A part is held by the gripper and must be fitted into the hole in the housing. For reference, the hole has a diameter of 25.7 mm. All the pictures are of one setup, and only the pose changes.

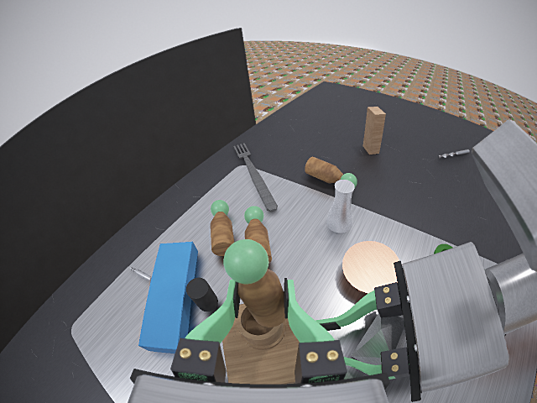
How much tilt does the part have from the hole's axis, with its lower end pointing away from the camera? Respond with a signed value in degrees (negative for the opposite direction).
-5.4
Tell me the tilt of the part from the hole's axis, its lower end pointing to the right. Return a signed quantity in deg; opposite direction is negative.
4.9
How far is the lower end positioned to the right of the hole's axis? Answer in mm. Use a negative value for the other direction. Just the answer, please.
10
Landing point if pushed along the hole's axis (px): [273, 317]
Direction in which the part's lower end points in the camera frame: [0.21, 0.74, 0.64]
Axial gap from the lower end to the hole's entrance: 15 mm

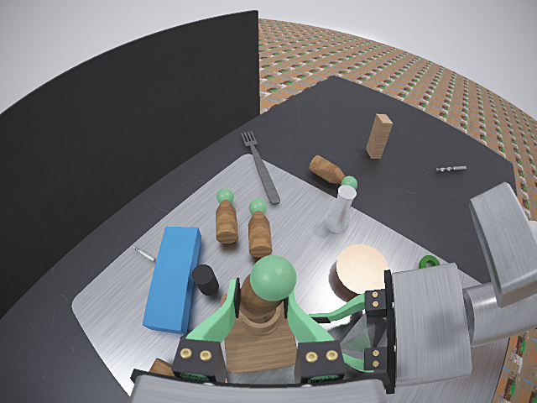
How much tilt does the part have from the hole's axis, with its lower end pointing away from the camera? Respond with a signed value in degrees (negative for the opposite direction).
8.4
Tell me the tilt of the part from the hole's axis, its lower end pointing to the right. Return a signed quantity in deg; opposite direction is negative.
-10.4
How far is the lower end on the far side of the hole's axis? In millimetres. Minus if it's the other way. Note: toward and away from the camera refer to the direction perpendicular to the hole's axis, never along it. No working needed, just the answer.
-4
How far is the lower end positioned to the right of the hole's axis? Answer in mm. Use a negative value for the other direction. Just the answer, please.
-3
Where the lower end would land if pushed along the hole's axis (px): [256, 313]
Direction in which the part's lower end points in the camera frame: [-0.20, 0.54, 0.81]
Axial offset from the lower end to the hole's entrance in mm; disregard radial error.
Can't tell exactly from this far: roughly 26 to 48 mm. A closer look would settle it.

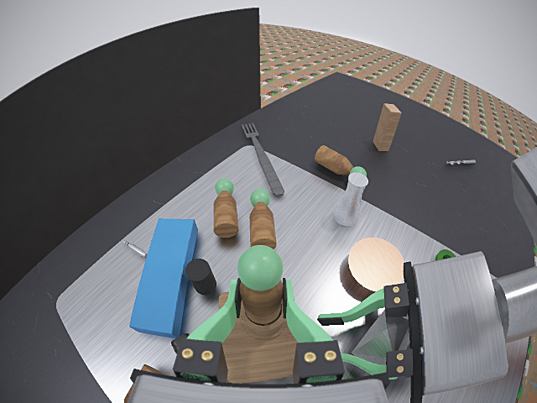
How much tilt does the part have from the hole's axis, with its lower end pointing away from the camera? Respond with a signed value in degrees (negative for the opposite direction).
-0.2
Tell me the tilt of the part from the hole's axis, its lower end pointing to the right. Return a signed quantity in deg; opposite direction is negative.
-0.2
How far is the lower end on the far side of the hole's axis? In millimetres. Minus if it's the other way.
0
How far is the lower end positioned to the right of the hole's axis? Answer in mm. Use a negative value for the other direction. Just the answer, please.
-1
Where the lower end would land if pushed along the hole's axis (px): [262, 308]
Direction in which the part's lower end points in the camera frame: [0.00, 0.67, 0.74]
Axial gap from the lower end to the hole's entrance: 3 mm

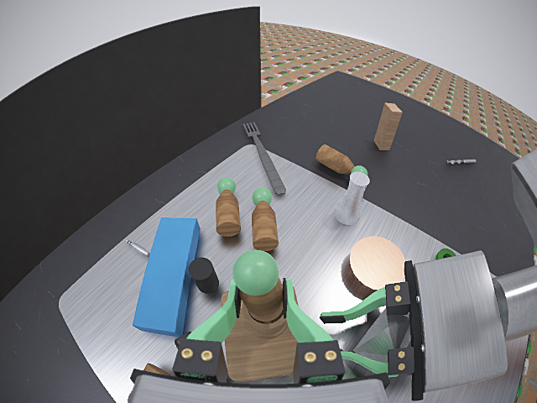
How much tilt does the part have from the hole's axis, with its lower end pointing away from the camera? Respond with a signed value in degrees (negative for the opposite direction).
3.4
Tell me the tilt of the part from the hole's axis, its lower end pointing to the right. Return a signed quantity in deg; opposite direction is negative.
3.9
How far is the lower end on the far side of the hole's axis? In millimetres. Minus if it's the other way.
0
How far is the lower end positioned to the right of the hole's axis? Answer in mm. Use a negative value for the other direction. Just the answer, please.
-1
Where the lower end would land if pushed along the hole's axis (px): [265, 306]
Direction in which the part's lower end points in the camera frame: [0.07, 0.61, 0.79]
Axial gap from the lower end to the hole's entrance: 4 mm

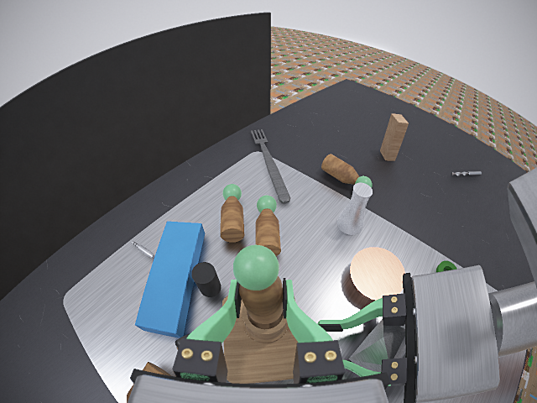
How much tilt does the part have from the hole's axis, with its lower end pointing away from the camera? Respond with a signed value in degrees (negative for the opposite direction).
0.0
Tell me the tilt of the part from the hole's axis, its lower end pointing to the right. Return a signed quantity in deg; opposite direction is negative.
3.6
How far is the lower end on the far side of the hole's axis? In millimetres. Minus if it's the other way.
0
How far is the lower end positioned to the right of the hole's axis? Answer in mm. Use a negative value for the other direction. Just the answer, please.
0
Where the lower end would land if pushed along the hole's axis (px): [265, 312]
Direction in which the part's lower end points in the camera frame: [0.06, 0.67, 0.74]
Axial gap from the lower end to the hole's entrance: 11 mm

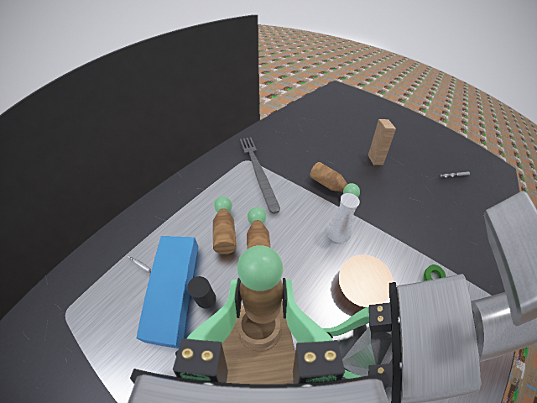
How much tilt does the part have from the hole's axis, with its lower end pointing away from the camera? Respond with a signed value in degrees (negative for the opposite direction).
0.0
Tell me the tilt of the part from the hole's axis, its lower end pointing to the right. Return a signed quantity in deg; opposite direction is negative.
0.0
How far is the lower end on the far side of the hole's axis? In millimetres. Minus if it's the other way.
5
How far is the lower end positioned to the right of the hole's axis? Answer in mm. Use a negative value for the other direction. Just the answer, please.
4
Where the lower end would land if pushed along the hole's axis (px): [263, 317]
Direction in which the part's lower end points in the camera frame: [0.00, 0.67, 0.74]
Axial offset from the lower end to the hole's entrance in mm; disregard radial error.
Can't tell exactly when looking along the axis: roughly 21 to 41 mm. A look from the side would help.

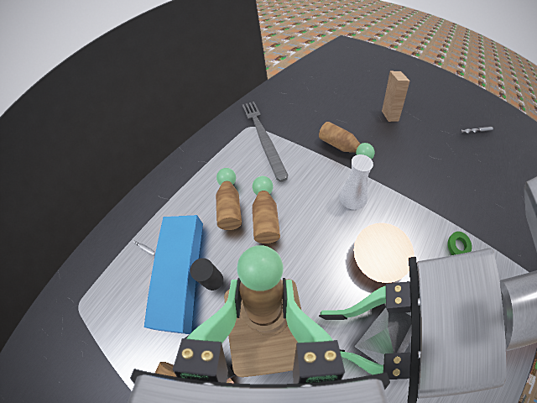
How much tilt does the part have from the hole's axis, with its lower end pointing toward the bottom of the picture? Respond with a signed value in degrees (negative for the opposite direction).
8.3
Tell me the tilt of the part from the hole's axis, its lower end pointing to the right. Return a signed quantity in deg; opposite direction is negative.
-6.6
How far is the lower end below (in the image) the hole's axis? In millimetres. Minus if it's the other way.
1
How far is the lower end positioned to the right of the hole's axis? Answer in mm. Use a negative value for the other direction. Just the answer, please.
0
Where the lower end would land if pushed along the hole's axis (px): [264, 308]
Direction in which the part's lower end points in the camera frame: [0.00, 0.67, 0.74]
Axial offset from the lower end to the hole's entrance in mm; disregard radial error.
Can't tell exactly when looking along the axis: roughly 2 to 21 mm. A look from the side would help.

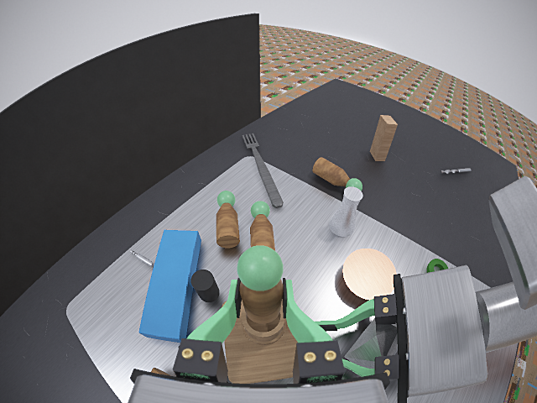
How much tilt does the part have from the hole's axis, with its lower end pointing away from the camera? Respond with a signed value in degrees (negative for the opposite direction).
0.0
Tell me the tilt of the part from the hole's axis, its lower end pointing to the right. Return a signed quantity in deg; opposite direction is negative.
0.0
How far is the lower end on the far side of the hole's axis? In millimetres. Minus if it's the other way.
0
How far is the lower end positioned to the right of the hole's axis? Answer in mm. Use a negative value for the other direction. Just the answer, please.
0
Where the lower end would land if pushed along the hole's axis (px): [263, 315]
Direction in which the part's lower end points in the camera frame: [0.00, 0.67, 0.74]
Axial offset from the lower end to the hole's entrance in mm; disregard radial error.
Can't tell exactly from this far: roughly 16 to 37 mm. A closer look would settle it.
